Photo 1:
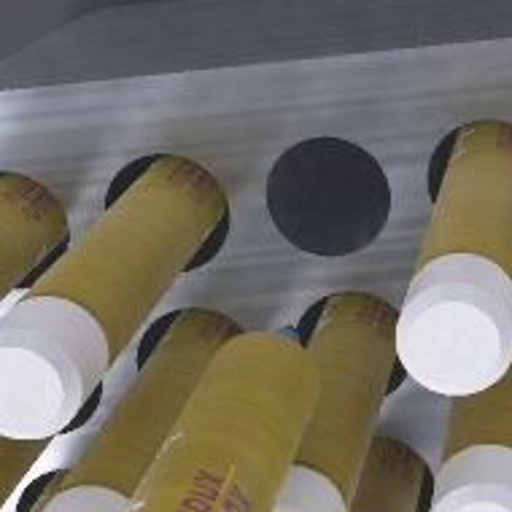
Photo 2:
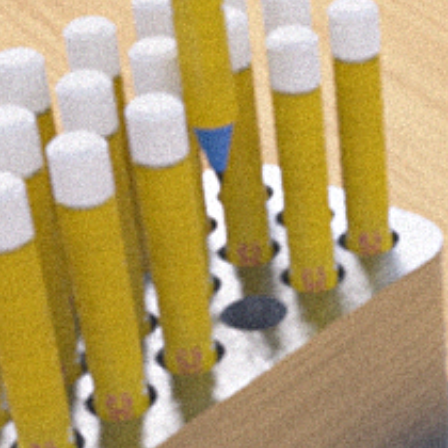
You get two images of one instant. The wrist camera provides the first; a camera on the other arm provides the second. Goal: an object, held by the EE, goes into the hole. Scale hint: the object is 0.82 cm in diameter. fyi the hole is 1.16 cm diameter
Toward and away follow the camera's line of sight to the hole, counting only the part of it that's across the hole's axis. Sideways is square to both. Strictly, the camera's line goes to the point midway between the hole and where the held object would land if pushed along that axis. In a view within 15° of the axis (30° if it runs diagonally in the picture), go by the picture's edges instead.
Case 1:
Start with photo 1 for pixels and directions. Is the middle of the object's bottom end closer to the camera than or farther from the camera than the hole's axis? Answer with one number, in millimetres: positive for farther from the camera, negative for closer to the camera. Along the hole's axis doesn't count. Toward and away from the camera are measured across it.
4.5
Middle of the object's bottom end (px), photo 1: (290, 329)
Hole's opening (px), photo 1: (328, 197)
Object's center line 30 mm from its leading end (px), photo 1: (213, 486)
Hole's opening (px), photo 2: (253, 313)
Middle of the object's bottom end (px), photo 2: (220, 184)
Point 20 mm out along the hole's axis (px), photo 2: (241, 207)
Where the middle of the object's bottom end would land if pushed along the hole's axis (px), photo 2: (234, 302)
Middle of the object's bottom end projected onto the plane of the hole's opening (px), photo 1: (329, 249)
